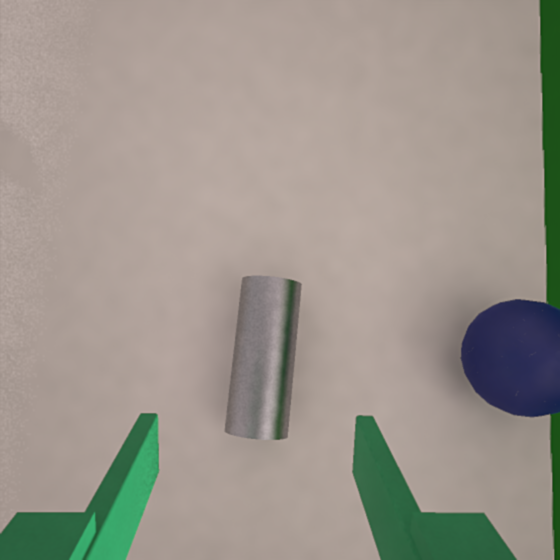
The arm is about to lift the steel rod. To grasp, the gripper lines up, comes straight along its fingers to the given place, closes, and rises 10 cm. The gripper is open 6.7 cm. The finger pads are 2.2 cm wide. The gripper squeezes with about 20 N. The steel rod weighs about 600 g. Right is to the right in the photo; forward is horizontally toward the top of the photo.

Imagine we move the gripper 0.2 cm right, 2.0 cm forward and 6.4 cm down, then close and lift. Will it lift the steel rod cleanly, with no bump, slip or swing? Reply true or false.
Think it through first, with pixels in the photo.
Open fingertips: (193, 375) and (330, 377)
Their height above the table: 4.4 cm
Way in: clear.
Between the pads: nothing. They close 0.6 cm short of it.
Answer: false

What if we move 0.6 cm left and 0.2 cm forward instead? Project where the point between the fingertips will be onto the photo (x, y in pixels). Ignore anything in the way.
(238, 438)

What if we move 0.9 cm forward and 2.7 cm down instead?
(257, 409)

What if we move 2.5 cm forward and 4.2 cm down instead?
(258, 366)

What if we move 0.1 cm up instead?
(257, 443)

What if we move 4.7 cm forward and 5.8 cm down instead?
(258, 321)

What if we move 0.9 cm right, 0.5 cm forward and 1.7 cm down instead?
(281, 421)

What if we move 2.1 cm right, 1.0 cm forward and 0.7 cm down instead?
(314, 411)
